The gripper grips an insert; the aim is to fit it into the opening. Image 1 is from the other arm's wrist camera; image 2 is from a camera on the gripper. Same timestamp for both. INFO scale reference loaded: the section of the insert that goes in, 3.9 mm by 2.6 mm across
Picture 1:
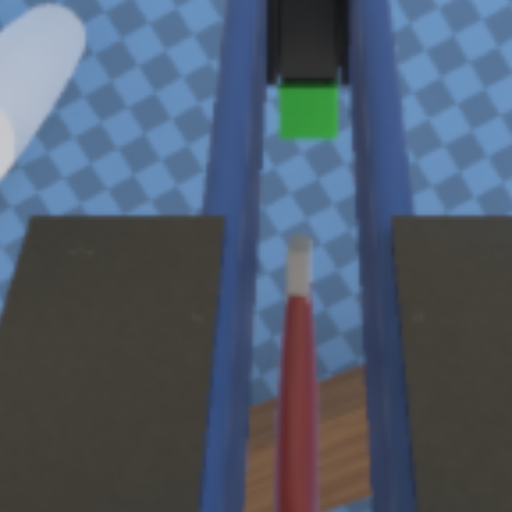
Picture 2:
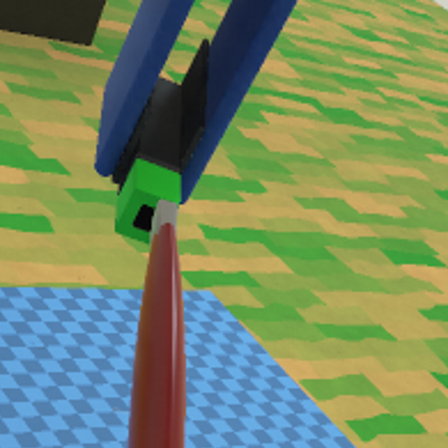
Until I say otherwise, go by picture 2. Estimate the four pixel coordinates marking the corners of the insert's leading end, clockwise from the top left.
(159, 197), (178, 203), (169, 227), (150, 222)
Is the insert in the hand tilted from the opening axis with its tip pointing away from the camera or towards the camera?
away
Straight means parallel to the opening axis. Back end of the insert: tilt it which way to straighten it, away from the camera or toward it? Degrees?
Away from the camera, 3°
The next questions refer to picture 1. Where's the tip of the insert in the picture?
(299, 243)
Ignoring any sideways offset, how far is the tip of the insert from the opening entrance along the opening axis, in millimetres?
11.1 mm
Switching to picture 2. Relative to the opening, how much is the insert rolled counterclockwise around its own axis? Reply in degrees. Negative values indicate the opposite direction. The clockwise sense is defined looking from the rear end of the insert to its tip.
+6
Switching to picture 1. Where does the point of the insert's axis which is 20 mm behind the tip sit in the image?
(297, 379)
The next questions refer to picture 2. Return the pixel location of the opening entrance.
(146, 218)
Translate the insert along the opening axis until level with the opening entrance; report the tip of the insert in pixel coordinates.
(166, 161)
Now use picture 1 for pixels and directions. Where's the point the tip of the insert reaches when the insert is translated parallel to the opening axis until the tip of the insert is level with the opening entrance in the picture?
(298, 165)
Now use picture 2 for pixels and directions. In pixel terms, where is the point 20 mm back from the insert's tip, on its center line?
(160, 310)
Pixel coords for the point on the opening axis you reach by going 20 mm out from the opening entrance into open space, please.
(140, 313)
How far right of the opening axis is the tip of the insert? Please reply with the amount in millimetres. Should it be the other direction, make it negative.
+2.4
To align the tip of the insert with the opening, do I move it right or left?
left
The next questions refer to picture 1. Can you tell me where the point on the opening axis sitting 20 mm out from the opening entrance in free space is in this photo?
(308, 253)
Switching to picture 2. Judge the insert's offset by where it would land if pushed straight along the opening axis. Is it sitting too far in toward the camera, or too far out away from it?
Too far in toward the camera
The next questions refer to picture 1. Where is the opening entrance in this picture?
(308, 120)
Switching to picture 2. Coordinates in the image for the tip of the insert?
(164, 212)
